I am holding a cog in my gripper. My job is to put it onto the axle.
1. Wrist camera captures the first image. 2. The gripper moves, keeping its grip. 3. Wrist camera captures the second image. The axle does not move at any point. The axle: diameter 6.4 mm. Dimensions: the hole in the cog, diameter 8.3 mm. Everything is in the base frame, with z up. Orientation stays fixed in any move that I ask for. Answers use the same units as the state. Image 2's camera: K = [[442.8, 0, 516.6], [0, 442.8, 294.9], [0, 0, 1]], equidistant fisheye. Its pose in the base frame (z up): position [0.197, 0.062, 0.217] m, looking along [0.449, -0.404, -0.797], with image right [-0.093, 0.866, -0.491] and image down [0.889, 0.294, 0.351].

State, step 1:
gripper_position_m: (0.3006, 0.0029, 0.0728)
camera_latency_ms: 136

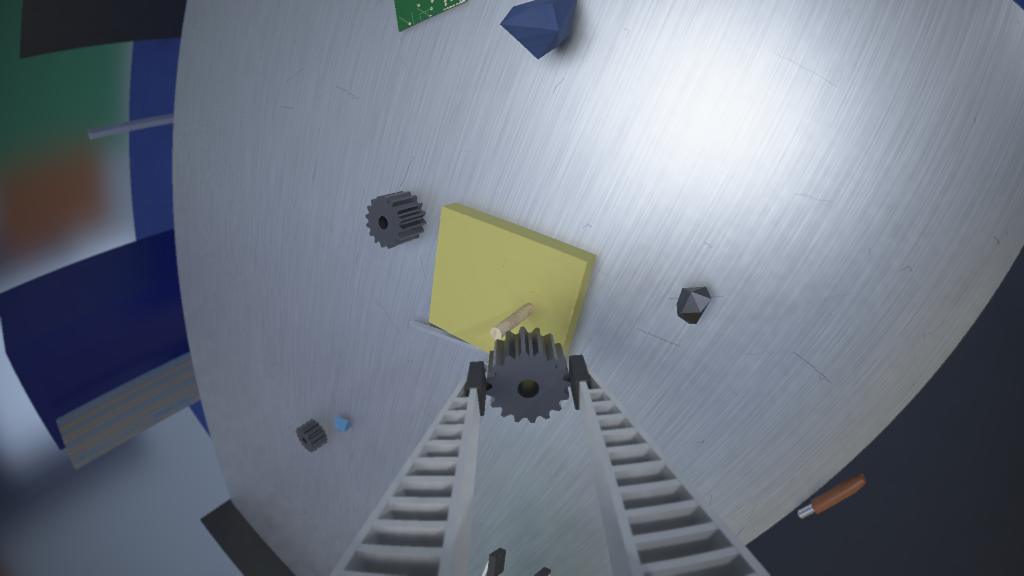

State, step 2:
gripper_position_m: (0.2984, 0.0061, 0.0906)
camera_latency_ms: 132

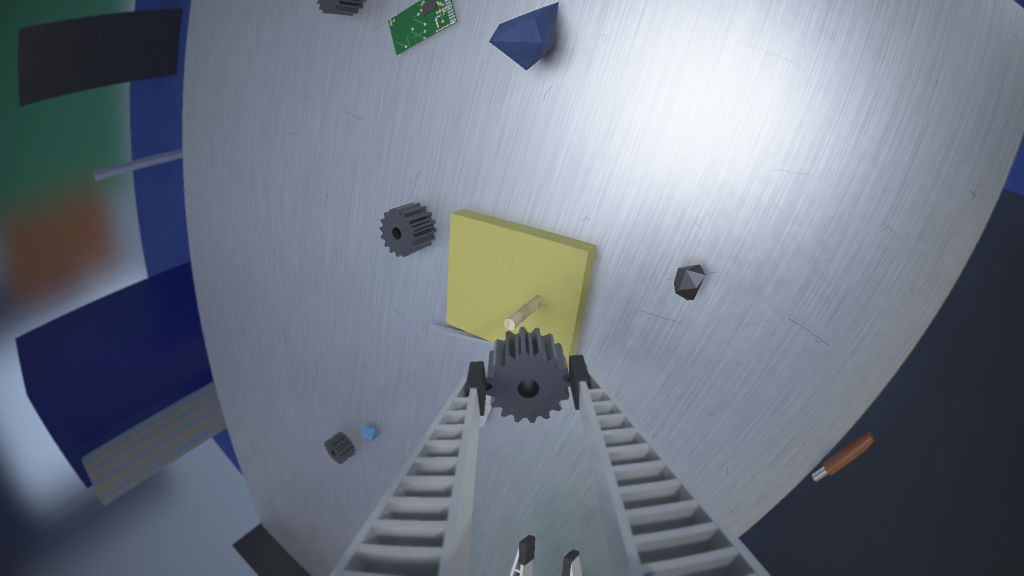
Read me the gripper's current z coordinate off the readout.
0.0906 m
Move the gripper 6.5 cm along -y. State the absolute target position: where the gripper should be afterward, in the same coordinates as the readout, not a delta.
(0.2984, -0.0589, 0.0906)
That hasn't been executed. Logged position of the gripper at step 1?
(0.3006, 0.0029, 0.0728)
